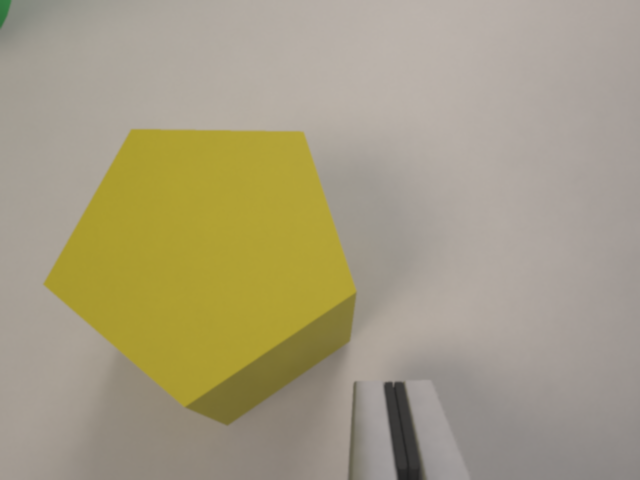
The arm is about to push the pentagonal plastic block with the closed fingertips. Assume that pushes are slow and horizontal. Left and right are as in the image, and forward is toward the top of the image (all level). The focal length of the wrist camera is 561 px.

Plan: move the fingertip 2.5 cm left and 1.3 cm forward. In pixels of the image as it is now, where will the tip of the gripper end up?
(248, 351)

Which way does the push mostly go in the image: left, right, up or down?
left

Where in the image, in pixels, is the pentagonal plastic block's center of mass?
(223, 276)

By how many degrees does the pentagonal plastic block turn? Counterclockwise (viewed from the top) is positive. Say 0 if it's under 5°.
-18
